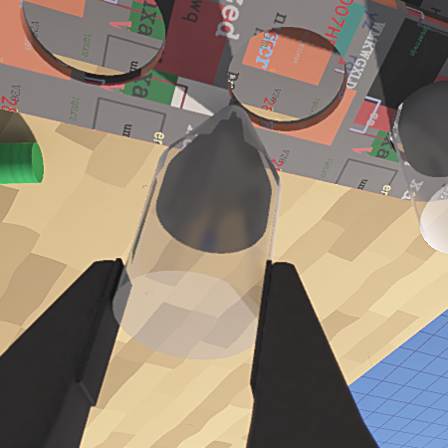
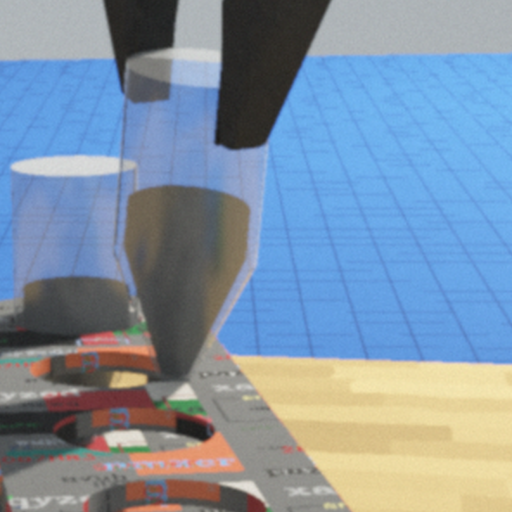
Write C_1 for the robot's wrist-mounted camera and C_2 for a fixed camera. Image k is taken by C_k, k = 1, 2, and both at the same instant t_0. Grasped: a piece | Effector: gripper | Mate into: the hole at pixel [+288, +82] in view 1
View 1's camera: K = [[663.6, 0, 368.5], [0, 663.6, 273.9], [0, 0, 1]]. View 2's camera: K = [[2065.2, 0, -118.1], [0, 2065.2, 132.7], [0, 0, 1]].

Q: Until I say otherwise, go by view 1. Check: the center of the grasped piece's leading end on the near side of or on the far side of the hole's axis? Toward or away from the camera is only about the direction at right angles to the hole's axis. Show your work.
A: View 1: leading end at (234, 116), hole at (288, 82)
View 2: leading end at (174, 375), hole at (102, 368)
Let g be the gap along the axis, d the offset away from view 1's camera, and s the offset to the right in view 1
s ≈ -12.0 mm
In view 1 it looks 5.4 mm out along the axis: 0.55 g + 0.83 d + 0.06 s = 5.4
In view 2 it looks -1.1 mm out along the axis: 0.97 g + 0.13 d + 0.22 s = -1.1
Solving: g = 0.7 mm, d = 6.9 mm
So: far side
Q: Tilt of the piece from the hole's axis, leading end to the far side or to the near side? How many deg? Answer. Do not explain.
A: 0°
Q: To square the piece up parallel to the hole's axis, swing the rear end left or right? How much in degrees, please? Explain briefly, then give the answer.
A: Leading end at (234, 116)
50 mm back along its center line: (193, 301)
If it were straight, that would be at (246, 299)
The difference has a component of 53.3 px left
At about 6.24 px/mm, that's 53.3 / 6.24 = 8.5 mm
Its rear end leans asin(8.5 / 50) = 10° that way, so its leading end points right
So: 10° right
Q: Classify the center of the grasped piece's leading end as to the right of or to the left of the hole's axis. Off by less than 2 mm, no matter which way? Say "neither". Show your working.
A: Leading end at (234, 116), hole at (288, 82)
Gap along the axis ≈ 0.7 mm
Pushed straight in, it lands at (234, 114)
Its miss has a component of 57.5 px left
Scale that way ≈ 4.81 px/mm
Offset = 57.5 / 4.81 = 12.0 mm
So: left
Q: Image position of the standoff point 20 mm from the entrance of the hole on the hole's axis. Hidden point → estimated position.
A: (298, 143)
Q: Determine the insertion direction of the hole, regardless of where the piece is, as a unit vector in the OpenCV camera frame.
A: [-0.17, -0.75, 0.64]
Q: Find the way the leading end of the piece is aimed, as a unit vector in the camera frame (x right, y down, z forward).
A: [0.00, -0.76, 0.65]
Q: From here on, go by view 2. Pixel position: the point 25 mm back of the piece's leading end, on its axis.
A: (186, 234)
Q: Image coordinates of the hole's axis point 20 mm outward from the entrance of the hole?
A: (100, 254)
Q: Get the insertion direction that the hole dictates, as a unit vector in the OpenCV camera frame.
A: [0.03, 0.99, 0.14]
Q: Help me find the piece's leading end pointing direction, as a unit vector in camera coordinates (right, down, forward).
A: [-0.04, 0.96, 0.29]
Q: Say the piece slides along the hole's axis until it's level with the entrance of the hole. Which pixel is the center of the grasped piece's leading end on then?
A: (174, 378)
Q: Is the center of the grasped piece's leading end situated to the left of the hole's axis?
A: no
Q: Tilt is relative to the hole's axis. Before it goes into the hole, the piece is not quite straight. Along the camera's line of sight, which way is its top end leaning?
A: Toward the camera
